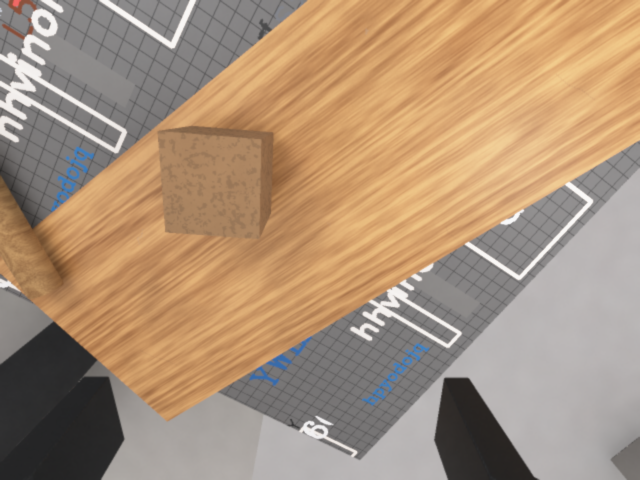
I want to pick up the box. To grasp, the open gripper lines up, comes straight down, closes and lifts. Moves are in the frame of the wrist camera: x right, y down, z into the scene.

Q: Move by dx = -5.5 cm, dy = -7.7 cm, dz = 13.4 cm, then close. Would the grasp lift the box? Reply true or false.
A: true
